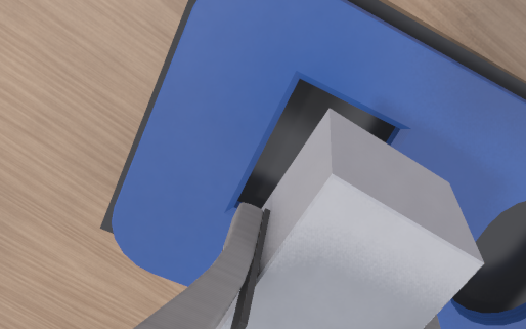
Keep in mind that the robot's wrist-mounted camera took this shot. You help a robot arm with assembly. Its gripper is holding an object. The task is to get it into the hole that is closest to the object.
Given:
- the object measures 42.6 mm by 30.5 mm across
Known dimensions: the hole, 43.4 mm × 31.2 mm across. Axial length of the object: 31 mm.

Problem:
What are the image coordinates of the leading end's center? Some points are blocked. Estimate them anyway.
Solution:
(334, 221)
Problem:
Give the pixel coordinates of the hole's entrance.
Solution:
(314, 172)
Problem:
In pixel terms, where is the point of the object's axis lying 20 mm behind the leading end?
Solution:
(336, 273)
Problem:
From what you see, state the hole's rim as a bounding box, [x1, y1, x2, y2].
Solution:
[233, 80, 401, 250]
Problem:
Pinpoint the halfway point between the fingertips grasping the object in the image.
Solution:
(334, 251)
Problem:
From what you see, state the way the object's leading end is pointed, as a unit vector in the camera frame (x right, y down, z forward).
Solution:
[0.00, -0.50, 0.87]
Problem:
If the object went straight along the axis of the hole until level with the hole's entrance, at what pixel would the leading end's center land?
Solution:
(326, 151)
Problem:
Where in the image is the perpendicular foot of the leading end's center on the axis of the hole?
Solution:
(319, 246)
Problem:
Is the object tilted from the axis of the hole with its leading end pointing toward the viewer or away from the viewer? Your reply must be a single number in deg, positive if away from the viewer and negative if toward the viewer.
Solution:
1.3
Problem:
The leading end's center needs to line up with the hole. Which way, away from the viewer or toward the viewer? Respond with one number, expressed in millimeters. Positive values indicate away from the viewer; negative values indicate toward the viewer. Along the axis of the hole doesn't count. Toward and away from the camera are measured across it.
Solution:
6
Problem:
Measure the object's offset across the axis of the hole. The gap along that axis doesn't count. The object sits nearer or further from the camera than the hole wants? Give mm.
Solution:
Nearer, 6 mm.
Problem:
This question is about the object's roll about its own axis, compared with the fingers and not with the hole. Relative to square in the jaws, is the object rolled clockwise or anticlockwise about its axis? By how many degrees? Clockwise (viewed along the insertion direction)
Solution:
clockwise, 5.1°
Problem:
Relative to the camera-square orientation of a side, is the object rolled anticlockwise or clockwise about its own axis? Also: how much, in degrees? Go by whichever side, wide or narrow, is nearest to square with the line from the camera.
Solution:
clockwise, 35.5°
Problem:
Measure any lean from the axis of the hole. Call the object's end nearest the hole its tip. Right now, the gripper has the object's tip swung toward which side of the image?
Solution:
Right
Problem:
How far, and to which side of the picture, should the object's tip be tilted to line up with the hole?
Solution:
1.9° to the left
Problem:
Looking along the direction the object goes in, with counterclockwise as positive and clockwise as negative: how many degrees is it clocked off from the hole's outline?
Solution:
-5.0°
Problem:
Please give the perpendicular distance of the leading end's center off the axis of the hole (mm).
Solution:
7 mm
